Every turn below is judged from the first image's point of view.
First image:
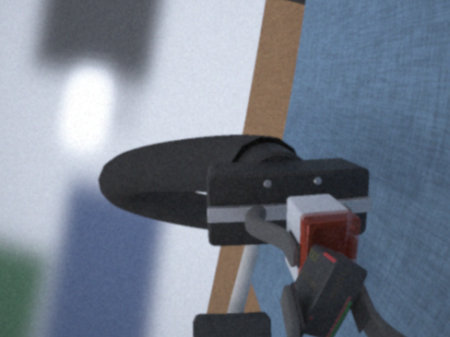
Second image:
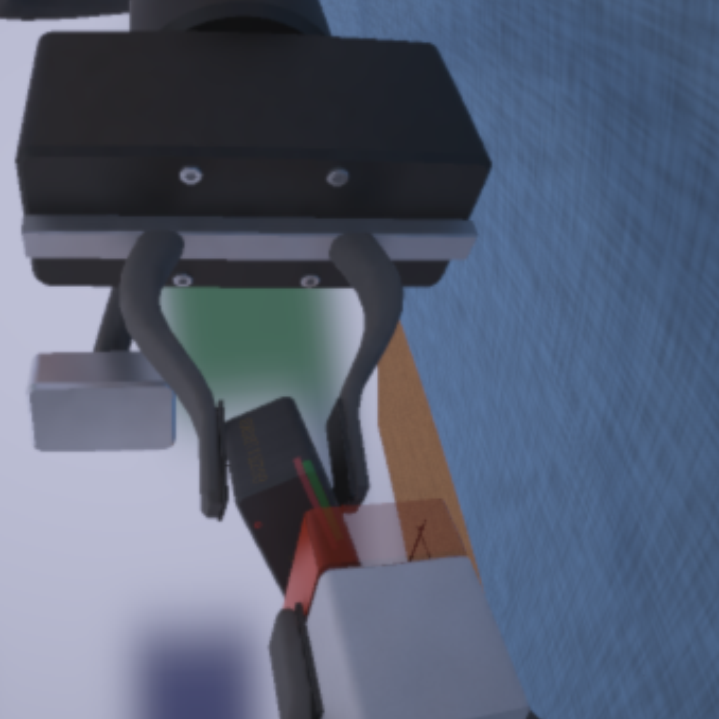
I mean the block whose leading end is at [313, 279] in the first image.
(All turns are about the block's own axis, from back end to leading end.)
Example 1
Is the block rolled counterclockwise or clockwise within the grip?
Clockwise
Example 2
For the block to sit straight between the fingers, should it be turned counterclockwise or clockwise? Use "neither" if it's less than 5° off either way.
Counterclockwise
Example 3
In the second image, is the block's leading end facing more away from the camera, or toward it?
Toward
